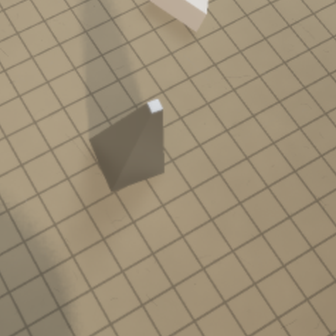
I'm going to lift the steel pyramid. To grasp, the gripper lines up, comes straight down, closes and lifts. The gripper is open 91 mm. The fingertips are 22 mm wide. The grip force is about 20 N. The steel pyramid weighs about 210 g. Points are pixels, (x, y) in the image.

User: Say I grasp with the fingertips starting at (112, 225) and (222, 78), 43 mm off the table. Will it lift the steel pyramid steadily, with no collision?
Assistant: No
